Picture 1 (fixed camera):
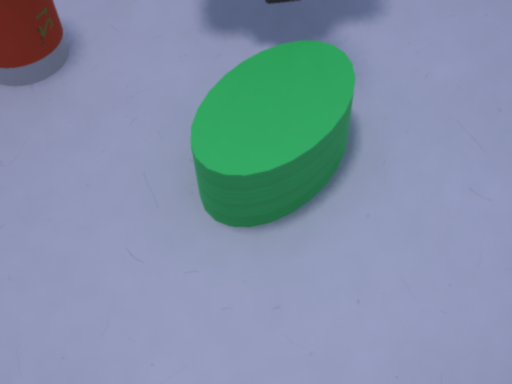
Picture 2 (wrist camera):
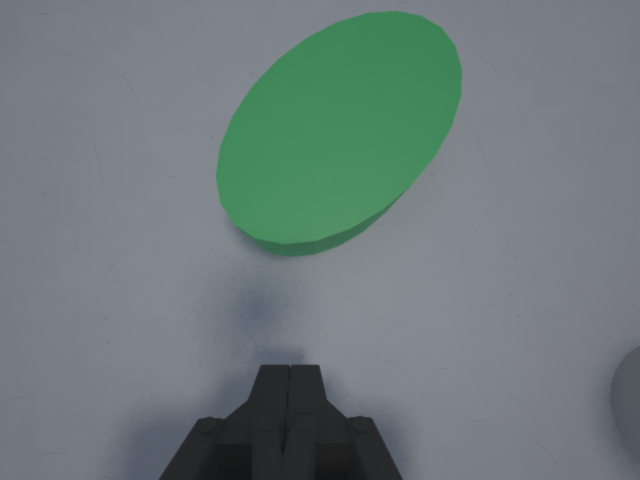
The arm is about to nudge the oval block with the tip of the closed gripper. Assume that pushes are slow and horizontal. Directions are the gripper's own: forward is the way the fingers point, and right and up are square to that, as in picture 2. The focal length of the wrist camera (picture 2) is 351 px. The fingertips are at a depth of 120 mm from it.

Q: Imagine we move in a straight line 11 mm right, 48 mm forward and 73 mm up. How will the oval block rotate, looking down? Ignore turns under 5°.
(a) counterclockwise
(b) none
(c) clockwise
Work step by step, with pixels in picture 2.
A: The push goes from (290, 387) to (321, 146).
In picture 2, it goes mostly up.
The center of mass is at (338, 145). Projected to the push's height, it's at (341, 131).
The push's line passes left of the center of mass.
Pushing up, left of the center of mass, turns it clockwise.
Answer: c
